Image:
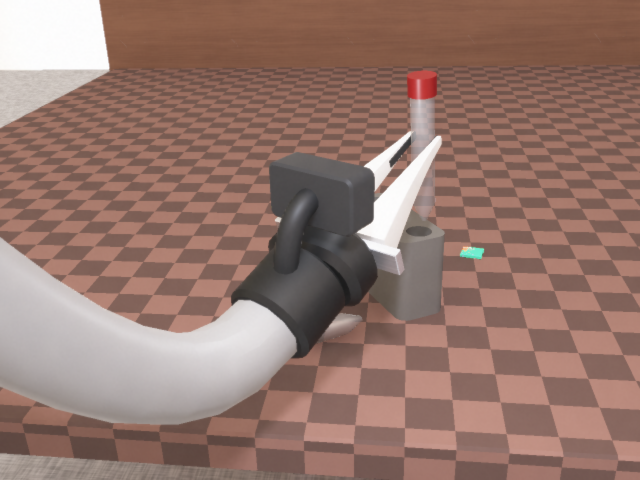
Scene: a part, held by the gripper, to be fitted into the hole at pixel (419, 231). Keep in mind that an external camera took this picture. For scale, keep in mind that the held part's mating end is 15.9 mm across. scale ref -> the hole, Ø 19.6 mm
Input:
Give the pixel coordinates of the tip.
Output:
(424, 219)
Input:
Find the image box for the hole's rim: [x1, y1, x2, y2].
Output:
[406, 226, 432, 236]
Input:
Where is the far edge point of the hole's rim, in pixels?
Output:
(419, 226)
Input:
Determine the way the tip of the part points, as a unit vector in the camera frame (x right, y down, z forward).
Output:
[0.09, 0.86, 0.50]
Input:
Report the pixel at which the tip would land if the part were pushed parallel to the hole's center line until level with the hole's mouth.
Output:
(423, 239)
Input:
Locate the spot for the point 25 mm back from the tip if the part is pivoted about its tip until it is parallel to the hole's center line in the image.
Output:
(425, 187)
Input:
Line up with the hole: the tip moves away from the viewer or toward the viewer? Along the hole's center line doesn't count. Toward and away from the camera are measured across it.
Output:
away
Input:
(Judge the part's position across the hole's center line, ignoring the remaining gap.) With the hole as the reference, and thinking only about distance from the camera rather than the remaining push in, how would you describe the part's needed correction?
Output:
Further from the camera
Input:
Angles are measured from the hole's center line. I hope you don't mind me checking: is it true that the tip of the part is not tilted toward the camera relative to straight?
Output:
Yes
